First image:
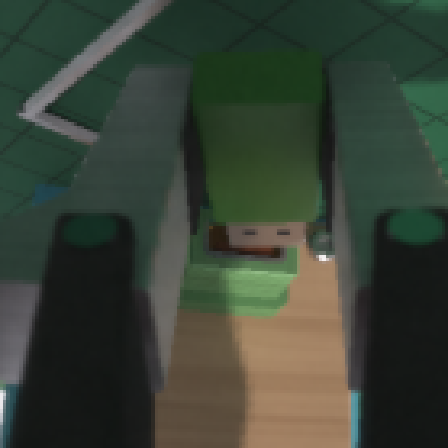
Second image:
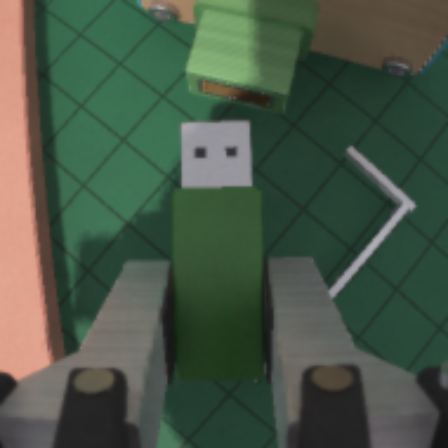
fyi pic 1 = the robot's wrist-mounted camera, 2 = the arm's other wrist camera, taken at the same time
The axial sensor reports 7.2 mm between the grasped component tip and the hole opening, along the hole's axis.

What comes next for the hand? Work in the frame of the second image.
Swing the grasped component's back end 16 degrees to the left, pivoting on its tip. Shift the grasped component 2 mm to the right and 1 mm away from the viewer. Then slide it straight in.

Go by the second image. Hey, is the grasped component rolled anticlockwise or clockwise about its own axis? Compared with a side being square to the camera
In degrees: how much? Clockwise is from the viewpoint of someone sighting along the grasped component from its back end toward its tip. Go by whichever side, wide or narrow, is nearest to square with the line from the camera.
anticlockwise, 2 degrees
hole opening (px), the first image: (245, 241)
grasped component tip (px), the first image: (267, 234)
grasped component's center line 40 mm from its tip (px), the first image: (259, 96)
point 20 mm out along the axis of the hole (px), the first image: (276, 191)
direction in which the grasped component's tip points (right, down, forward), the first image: [0.07, 0.59, 0.80]
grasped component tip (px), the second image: (215, 124)
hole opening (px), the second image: (235, 93)
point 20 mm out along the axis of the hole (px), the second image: (208, 197)
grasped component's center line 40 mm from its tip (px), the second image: (220, 355)
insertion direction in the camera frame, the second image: [0.25, -0.96, 0.07]
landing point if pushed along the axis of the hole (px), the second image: (225, 88)
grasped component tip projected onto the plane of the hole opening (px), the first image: (256, 249)

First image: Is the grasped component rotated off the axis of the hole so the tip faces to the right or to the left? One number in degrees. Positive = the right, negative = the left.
16

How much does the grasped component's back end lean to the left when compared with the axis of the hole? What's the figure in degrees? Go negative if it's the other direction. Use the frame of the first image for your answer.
16
